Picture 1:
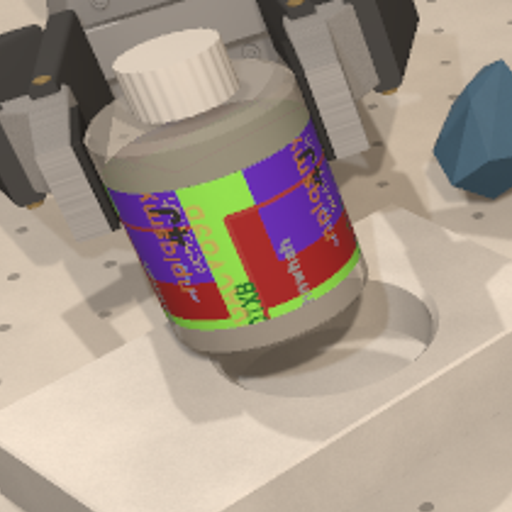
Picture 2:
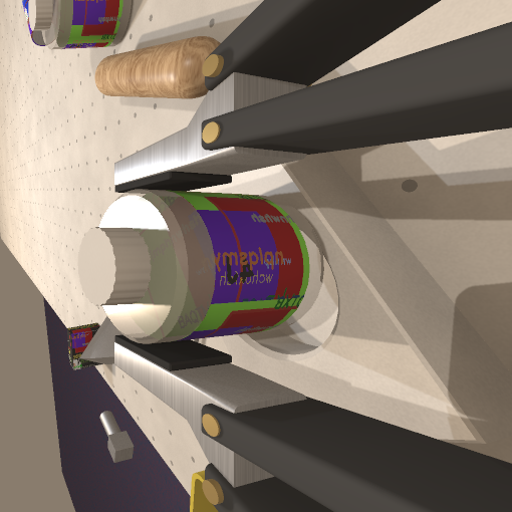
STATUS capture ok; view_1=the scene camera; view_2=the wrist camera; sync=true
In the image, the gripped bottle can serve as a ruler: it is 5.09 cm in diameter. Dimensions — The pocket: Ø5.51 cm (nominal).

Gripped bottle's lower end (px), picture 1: [274, 305]
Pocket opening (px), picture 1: [324, 329]
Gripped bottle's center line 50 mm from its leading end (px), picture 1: [196, 121]
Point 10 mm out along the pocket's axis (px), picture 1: [316, 296]
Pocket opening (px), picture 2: [260, 284]
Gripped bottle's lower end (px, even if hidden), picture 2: [252, 262]
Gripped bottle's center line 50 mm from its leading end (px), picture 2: [140, 265]
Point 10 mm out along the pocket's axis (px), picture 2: [238, 288]
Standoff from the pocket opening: 6.8 mm
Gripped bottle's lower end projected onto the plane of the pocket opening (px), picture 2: [268, 259]
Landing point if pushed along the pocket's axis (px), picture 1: [280, 328]
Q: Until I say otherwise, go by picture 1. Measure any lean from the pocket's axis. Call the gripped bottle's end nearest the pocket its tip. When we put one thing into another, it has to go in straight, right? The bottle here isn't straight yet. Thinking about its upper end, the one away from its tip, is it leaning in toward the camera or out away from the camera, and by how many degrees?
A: Out away from the camera, 7 degrees.
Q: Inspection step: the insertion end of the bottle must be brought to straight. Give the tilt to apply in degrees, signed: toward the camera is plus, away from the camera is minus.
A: -7°
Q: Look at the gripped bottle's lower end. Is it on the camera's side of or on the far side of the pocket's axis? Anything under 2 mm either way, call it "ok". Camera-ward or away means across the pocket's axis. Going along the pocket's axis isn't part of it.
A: Far side
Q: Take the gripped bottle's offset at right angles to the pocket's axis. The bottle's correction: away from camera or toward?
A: Toward the camera.
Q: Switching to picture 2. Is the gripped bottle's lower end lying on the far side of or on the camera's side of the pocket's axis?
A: Camera's side
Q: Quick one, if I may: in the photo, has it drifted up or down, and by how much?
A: Up, 8.9 mm
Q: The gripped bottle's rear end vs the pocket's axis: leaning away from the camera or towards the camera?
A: Towards
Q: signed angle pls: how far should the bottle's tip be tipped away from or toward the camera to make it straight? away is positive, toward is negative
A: -9°
